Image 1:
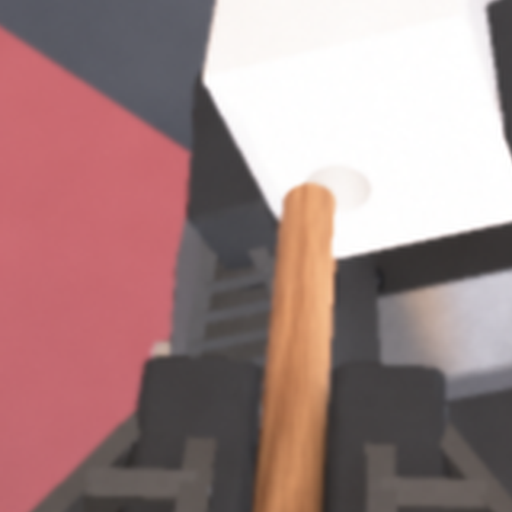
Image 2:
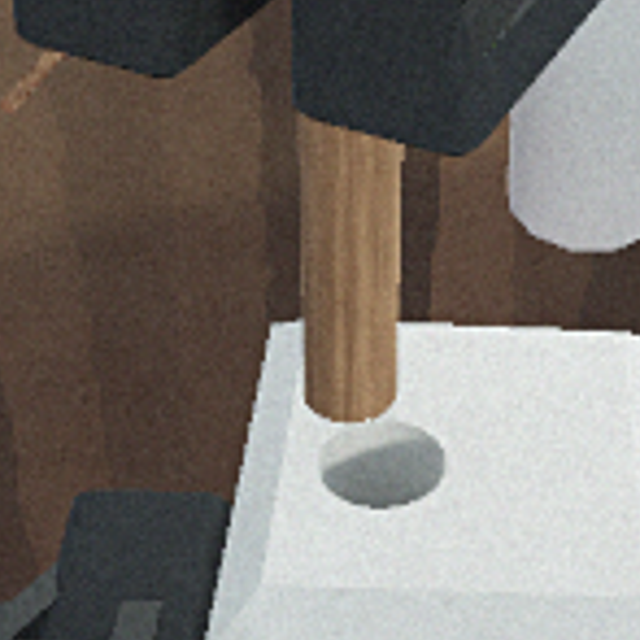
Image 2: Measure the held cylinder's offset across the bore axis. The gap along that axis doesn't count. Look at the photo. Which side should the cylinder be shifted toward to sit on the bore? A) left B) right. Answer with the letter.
B

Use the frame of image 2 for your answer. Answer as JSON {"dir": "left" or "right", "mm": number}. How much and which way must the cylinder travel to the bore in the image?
{"dir": "right", "mm": 2}

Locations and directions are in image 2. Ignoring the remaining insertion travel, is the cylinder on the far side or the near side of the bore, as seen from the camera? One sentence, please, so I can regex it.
It is on the far side.

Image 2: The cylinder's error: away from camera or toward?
Away from the camera.

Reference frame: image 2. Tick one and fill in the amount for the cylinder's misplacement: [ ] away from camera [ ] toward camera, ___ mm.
Away from camera, 2 mm
